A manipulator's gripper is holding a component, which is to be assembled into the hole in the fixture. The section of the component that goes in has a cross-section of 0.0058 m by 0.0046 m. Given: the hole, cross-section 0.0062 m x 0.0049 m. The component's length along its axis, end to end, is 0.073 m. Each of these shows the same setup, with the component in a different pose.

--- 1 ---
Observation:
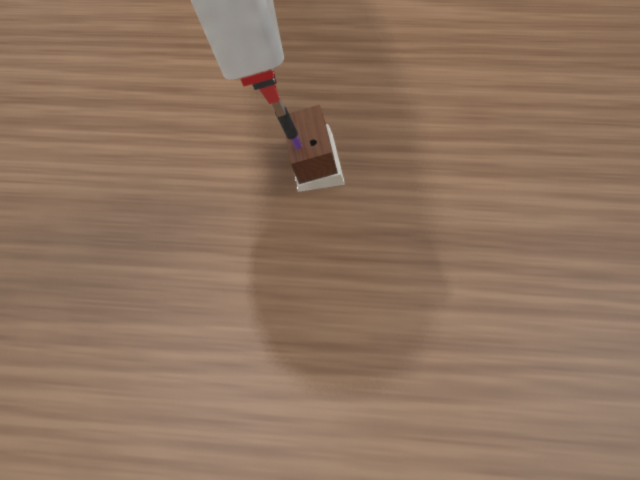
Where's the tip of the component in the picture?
(297, 146)

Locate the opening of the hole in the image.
(312, 142)

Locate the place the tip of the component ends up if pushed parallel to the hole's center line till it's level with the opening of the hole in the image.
(297, 146)

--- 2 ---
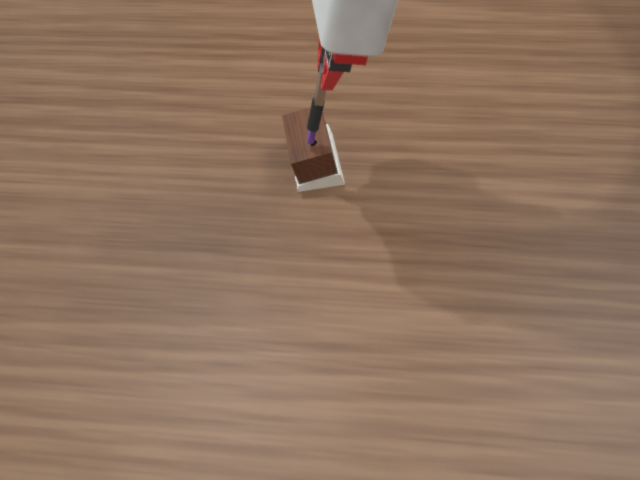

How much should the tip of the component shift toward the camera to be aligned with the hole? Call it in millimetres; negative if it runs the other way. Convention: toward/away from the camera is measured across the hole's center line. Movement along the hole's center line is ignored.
-2.9

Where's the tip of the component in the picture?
(309, 141)

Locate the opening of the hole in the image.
(312, 142)

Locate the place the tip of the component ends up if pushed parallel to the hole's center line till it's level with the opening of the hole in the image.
(311, 146)

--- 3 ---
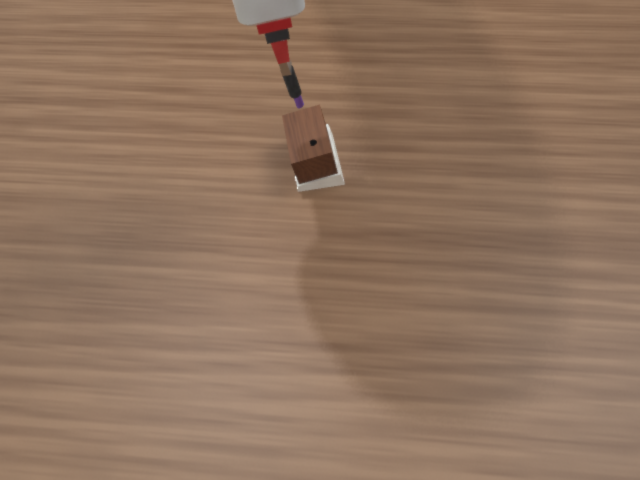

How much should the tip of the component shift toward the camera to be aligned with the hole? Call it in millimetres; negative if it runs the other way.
6.4

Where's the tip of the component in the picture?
(299, 104)

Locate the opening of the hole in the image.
(312, 142)

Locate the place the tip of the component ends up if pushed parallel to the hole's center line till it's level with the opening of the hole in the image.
(310, 136)

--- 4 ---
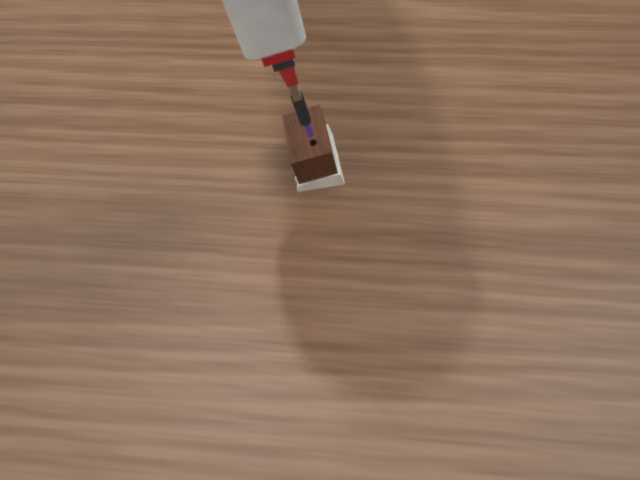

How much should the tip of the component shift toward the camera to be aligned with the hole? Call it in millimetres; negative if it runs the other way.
0.0

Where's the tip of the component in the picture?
(309, 134)

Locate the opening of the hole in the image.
(312, 142)

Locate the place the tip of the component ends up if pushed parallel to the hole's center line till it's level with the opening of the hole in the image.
(312, 142)

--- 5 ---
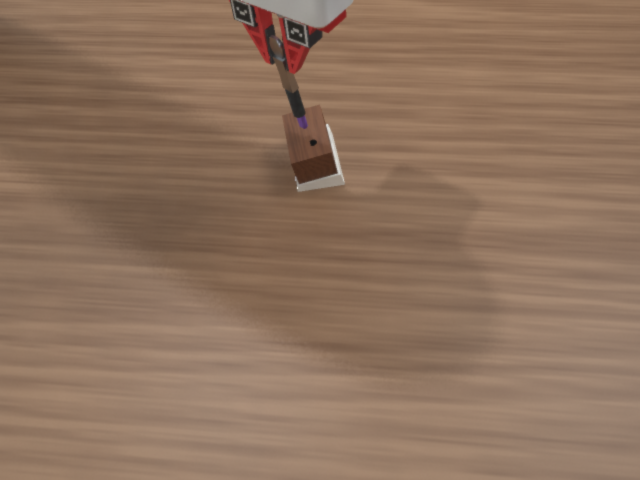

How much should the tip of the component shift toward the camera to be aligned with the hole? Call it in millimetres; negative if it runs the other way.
8.5

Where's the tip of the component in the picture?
(303, 126)

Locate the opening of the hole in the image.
(312, 142)

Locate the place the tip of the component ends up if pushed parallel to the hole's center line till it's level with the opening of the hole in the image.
(306, 135)

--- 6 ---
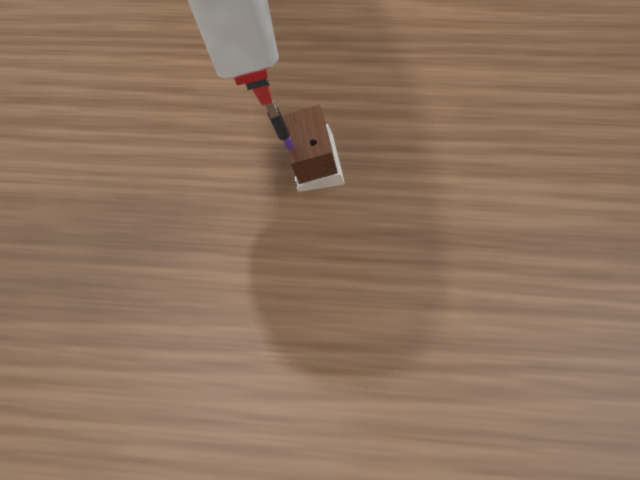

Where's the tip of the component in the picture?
(289, 147)

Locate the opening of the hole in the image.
(312, 142)

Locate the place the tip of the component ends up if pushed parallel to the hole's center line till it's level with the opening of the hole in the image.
(290, 149)
